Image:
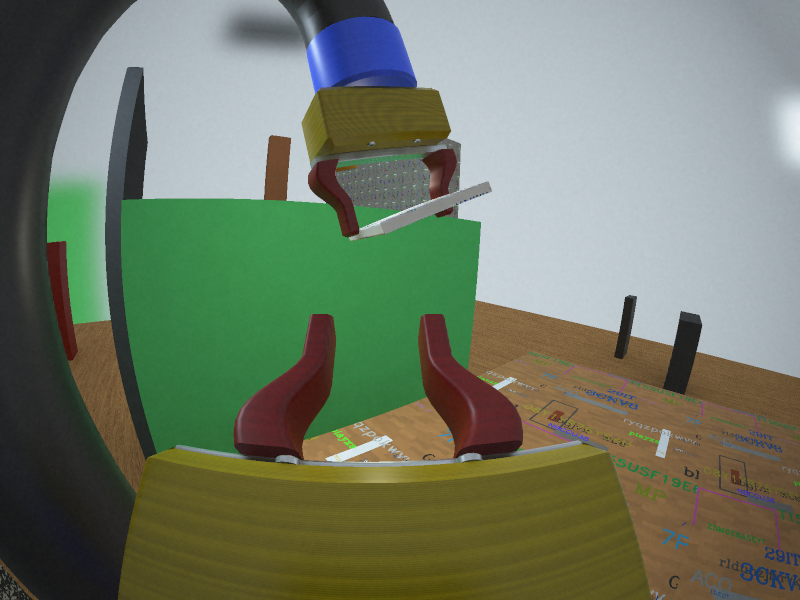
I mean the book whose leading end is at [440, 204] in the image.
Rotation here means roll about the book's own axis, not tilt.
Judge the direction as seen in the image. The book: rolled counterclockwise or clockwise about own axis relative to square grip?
Counterclockwise
